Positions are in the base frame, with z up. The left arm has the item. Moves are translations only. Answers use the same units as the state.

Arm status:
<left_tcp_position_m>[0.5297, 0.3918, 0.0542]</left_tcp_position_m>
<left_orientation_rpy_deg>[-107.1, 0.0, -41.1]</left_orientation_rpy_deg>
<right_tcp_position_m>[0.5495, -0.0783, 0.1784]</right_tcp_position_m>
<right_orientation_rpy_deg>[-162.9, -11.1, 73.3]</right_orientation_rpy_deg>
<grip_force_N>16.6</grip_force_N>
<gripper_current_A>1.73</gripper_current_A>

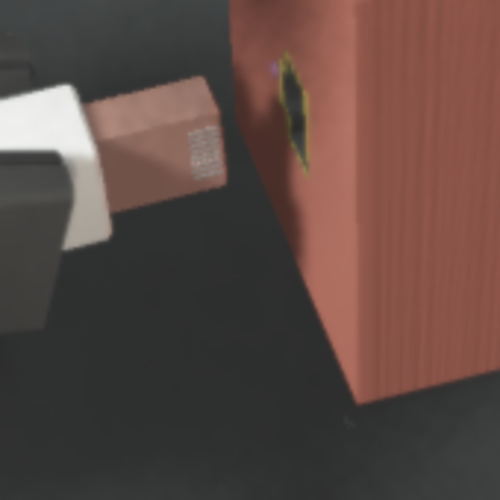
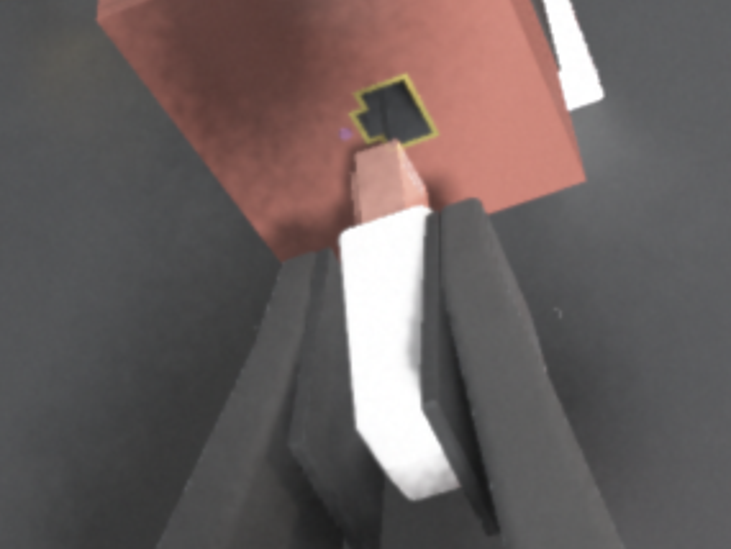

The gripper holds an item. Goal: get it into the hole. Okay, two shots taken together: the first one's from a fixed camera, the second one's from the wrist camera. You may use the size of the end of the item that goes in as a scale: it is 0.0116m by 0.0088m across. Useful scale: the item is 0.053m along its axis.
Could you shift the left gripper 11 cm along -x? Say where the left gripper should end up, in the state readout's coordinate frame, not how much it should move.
[0.4197, 0.3918, 0.0542]
